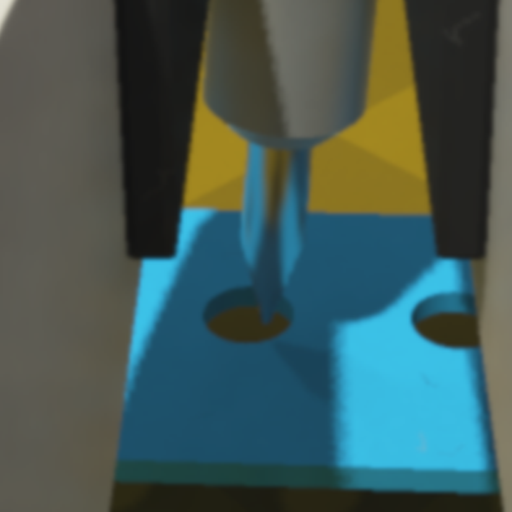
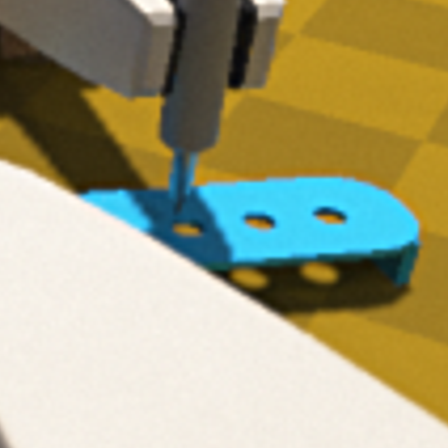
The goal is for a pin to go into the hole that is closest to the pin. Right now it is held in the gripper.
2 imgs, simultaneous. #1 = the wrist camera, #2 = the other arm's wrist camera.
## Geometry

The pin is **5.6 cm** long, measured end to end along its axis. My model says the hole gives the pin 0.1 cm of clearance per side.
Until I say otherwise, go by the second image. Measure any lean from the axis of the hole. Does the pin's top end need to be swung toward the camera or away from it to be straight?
The top end needs to be swung away from the camera.
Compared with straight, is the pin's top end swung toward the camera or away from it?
The top end is swung toward the camera.
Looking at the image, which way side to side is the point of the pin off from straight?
Right
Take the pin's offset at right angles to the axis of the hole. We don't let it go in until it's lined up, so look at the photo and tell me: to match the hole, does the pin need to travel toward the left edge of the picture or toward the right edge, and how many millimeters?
Toward the right edge, 2 mm
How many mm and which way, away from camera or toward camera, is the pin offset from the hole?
1 mm away from the camera.
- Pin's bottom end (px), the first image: x=265, y=320
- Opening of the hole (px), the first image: x=248, y=314
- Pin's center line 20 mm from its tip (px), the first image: x=287, y=62
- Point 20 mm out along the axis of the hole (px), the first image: x=244, y=66
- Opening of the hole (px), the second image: x=187, y=226
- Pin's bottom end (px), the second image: x=176, y=214
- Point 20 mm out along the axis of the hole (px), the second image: x=207, y=133
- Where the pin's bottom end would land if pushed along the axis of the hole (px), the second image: x=175, y=220
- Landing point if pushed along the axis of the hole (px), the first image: x=266, y=336
